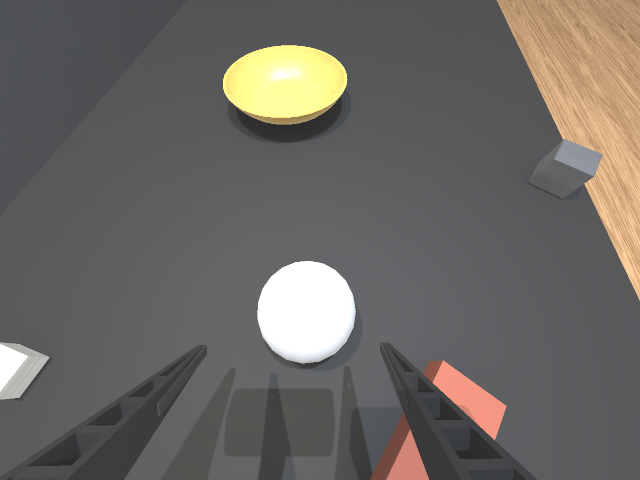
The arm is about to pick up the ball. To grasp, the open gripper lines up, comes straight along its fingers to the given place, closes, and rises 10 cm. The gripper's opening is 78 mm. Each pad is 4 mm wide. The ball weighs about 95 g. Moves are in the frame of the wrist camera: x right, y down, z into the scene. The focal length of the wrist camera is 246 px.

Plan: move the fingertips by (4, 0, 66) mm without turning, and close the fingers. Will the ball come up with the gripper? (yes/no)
yes

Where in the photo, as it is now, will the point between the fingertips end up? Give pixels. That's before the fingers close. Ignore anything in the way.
(309, 308)

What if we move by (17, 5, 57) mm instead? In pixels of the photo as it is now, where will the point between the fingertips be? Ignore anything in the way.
(327, 318)

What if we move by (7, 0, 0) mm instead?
(309, 348)
